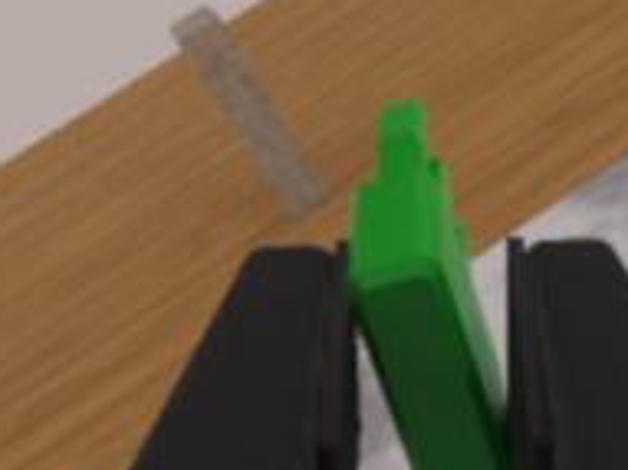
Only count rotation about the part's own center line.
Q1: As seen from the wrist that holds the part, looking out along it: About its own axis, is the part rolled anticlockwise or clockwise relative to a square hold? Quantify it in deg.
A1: anticlockwise, 16°
